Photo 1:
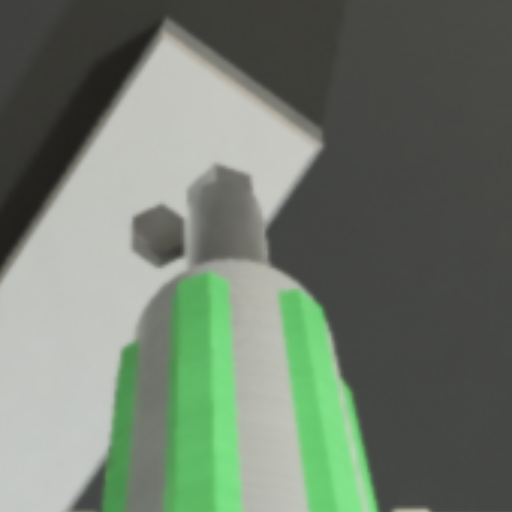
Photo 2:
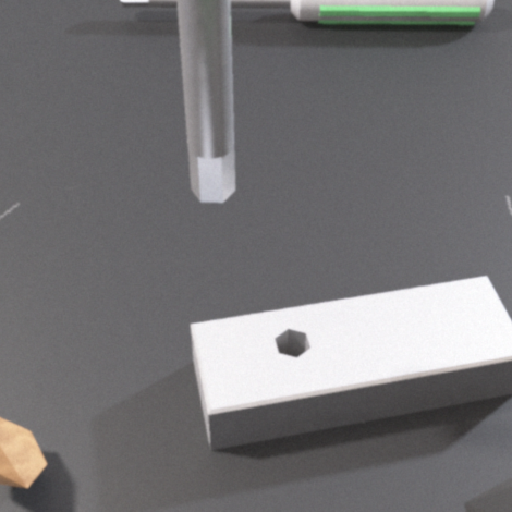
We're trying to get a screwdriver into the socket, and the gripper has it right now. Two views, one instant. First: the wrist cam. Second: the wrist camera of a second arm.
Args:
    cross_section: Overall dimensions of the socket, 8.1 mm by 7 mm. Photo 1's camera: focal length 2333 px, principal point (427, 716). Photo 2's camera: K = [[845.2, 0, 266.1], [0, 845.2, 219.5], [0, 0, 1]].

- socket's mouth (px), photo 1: (160, 236)
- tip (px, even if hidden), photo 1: (223, 198)
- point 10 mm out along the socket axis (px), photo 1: (156, 252)
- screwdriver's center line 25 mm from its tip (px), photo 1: (226, 253)
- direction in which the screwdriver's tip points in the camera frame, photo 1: [-0.09, -0.40, 0.91]
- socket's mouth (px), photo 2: (292, 343)
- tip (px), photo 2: (213, 191)
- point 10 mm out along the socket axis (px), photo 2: (294, 312)
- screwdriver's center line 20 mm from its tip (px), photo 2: (208, 92)
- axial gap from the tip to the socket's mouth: 46 mm
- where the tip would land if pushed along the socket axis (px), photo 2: (221, 356)
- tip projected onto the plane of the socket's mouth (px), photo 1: (229, 130)

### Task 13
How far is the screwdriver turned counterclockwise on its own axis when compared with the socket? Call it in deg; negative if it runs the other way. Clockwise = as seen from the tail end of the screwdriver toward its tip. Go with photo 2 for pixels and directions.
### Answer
+16.2

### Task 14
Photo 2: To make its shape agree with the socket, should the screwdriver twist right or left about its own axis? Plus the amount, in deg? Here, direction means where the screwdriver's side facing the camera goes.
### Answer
16.2° left

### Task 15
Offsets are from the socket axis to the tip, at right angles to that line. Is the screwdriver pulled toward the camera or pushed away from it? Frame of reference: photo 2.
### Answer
pulled

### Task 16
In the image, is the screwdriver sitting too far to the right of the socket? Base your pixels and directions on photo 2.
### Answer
No

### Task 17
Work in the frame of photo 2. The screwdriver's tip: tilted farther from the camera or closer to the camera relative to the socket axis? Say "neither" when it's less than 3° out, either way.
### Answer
neither

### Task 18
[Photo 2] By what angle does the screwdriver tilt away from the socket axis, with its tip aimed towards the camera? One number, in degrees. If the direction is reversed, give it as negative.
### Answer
+2.1

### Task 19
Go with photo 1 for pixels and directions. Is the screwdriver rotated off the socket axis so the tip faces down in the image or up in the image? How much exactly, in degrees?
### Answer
1.3° up
